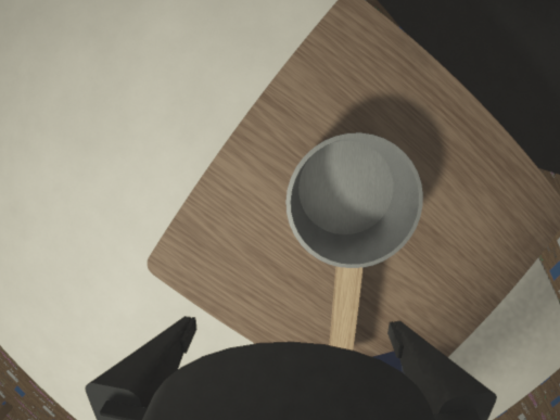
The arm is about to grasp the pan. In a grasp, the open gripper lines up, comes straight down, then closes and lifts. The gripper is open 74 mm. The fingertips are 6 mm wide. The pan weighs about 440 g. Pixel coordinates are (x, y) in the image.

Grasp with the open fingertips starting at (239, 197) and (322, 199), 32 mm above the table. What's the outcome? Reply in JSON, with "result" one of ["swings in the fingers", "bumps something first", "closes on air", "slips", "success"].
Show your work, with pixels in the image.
Way in: clear.
The fingers overlap it by 31 mm from their tips.
Width at the pads: 5 mm
Once gripped, the pads press on it head-on.
Weight: about 440 g
Center of mass: (349, 205), 53 mm horizontally from the middle of where it's gripped
The pads can hold that.
Answer: {"result": "success"}
